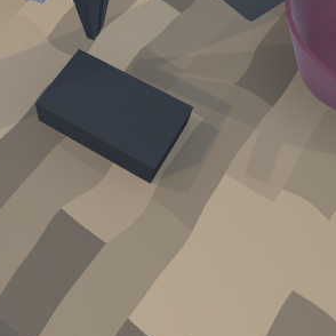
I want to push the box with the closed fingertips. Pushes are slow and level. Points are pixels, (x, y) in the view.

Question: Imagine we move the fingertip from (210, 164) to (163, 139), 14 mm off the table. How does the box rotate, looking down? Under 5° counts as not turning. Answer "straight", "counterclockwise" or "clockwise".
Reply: straight
